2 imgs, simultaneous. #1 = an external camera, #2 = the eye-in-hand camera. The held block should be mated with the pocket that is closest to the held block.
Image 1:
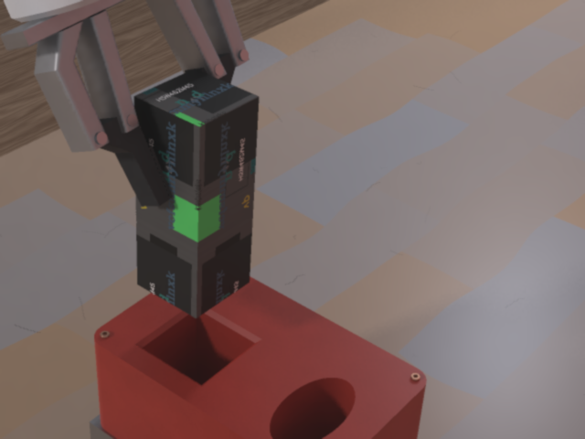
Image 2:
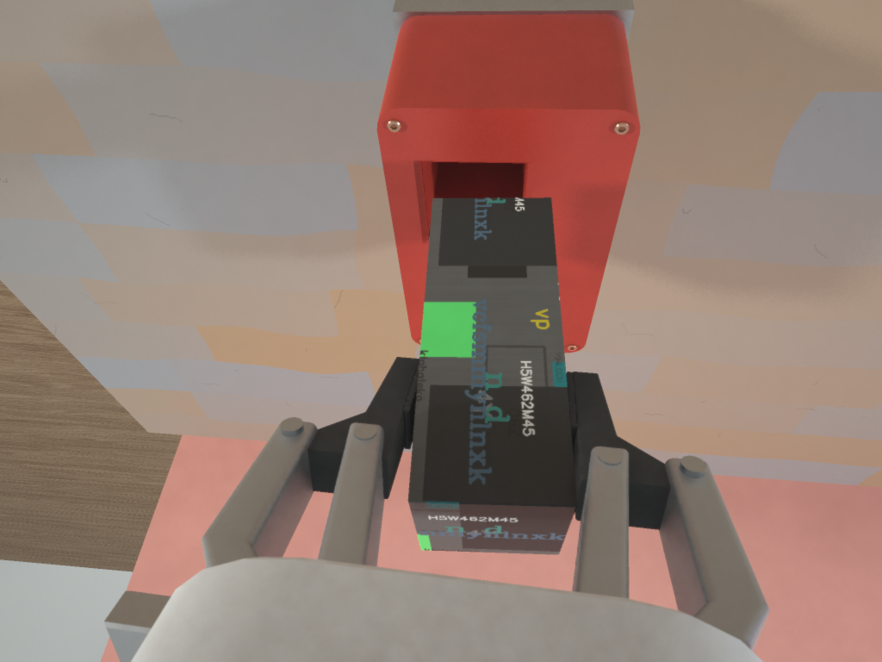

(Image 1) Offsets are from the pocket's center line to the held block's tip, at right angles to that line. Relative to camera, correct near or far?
Near
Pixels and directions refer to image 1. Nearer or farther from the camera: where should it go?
nearer
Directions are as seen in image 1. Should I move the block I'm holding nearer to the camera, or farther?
I should move it nearer.
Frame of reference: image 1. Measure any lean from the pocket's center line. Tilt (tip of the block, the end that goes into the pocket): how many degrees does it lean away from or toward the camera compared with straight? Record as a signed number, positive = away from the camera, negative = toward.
-2°
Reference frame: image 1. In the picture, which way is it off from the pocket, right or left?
left
